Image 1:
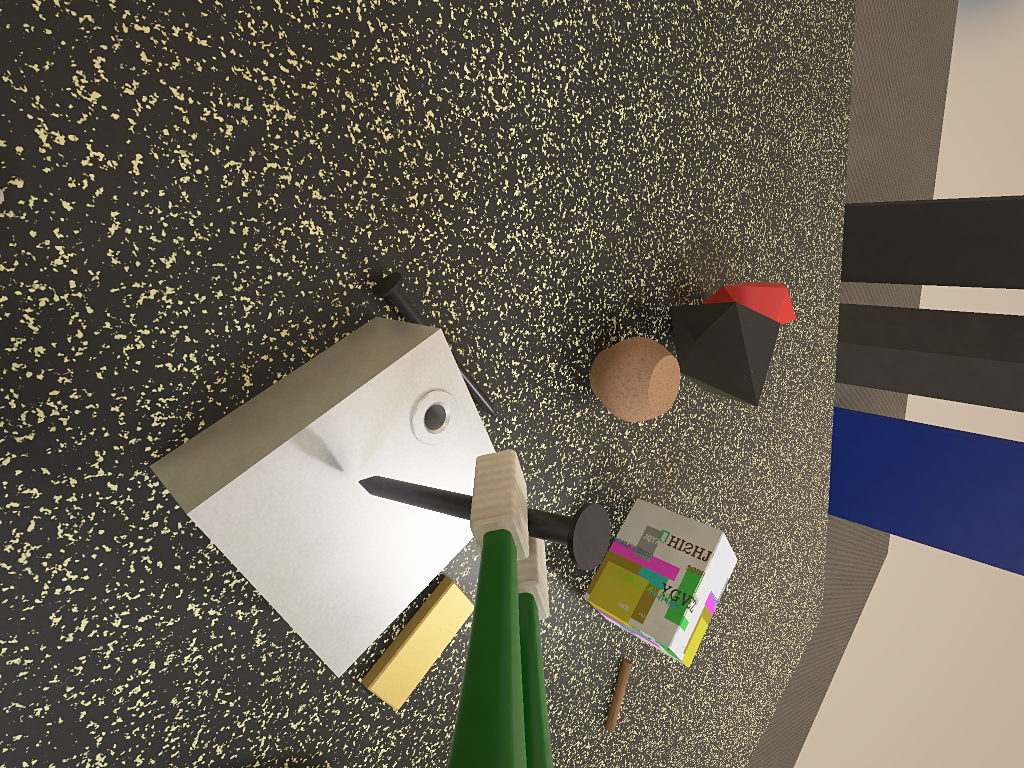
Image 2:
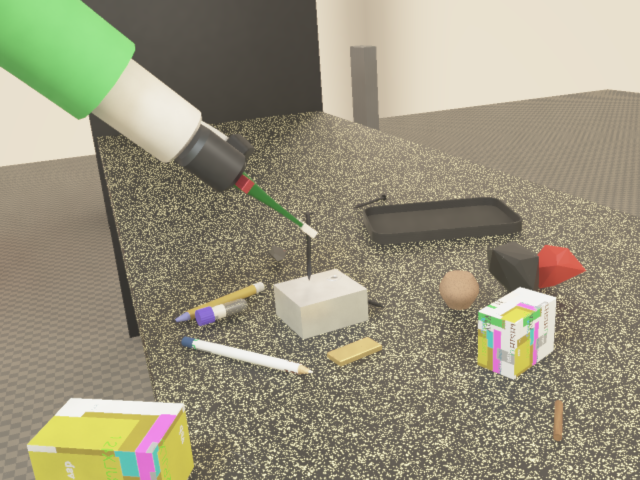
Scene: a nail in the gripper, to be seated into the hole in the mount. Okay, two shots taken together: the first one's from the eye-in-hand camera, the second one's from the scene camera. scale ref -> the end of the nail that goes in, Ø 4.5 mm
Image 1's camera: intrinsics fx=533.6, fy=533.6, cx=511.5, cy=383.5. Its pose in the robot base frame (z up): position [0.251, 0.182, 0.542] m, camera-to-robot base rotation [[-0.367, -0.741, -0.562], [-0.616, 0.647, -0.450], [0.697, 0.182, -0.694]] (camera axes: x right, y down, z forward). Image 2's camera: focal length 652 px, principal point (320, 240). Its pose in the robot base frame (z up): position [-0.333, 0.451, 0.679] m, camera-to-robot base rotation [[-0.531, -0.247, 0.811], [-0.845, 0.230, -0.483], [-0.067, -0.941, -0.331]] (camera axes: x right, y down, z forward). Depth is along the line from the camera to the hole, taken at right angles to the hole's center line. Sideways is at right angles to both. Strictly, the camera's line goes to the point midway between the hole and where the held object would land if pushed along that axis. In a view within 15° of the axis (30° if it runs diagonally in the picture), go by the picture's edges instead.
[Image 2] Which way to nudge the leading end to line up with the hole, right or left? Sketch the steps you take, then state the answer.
Leading end at (309, 280), hole at (333, 276)
Gap along the axis ≈ 1.8 mm
Pushed straight in, it lands at (309, 282)
Its miss has a component of 25.0 px left
Scale that way ≈ 1.02 px/mm
Offset = 25.0 / 1.02 = 24.5 mm
So: right
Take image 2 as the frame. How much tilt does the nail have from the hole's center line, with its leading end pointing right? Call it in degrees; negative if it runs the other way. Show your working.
Leading end at (309, 280)
50 mm back along its center line: (308, 229)
If it were straight, that would be at (305, 232)
The difference has a component of 3.1 px right
At about 1.05 px/mm, that's 3.1 / 1.05 = 3.0 mm
Its tail end leans asin(3.0 / 50) = 3° that way, so its leading end points left
So: -3
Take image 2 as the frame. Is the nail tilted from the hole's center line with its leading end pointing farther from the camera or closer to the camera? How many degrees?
closer, 10°
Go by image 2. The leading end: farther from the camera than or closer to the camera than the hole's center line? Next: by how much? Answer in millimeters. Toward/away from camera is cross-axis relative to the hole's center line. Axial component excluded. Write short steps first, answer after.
Image 2: leading end at (309, 280), hole at (333, 276)
Image 1: leading end at (359, 481), hole at (437, 418)
Let g be the gap along the axis, d the offset away from image 2's camera, and s the offset to the right in image 2
s ≈ -24.4 mm
In image 2 it looks -2.3 mm out along the axis: 0.92 g + 0.38 d + 0.01 s = -2.3
In image 1 it looks 20.5 mm across the axis (down is positive): -0.87 d - 0.49 s = 20.5
Solving: g = 1.8 mm, d = -9.8 mm
So: closer, 9.8 mm
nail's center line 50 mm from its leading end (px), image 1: (513, 518)
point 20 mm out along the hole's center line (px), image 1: (487, 436)
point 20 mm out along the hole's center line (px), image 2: (332, 258)
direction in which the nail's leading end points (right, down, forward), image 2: [0.01, 0.99, 0.16]
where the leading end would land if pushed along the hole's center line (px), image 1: (355, 479)
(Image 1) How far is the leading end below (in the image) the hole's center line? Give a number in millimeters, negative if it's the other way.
22.4
